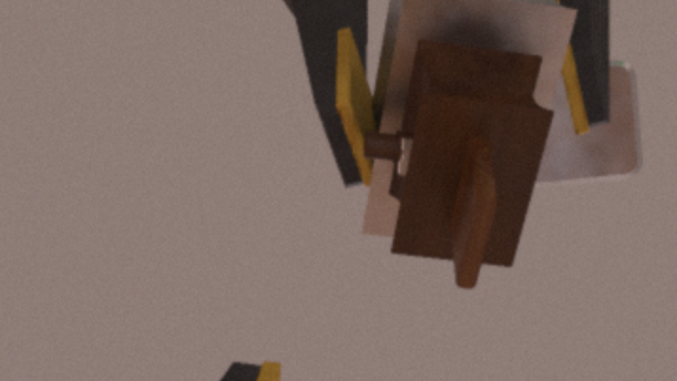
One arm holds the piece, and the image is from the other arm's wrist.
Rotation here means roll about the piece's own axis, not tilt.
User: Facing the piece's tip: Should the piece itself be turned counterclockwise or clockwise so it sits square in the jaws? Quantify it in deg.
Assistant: Counterclockwise, 25°

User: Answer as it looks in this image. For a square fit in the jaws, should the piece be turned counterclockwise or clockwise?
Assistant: Counterclockwise

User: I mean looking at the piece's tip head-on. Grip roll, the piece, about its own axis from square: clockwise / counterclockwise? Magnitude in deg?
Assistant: Clockwise, 25°
